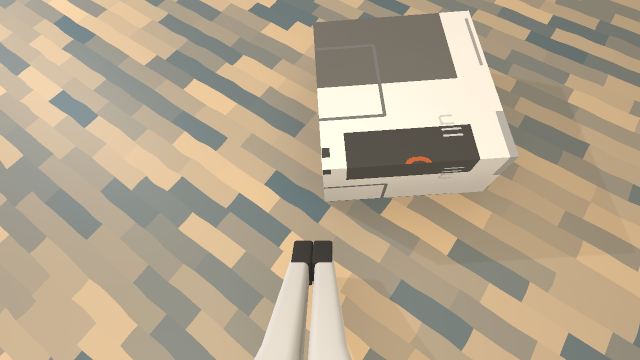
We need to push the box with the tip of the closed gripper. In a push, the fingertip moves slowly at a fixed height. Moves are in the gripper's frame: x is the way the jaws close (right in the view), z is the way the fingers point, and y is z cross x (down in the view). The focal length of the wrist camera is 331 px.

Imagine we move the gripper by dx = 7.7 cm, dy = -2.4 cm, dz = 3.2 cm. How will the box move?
It slides, and turns counterclockwise by about 15° (seen from above).

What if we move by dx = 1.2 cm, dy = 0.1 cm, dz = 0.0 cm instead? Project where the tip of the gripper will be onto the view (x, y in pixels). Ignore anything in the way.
[338, 253]
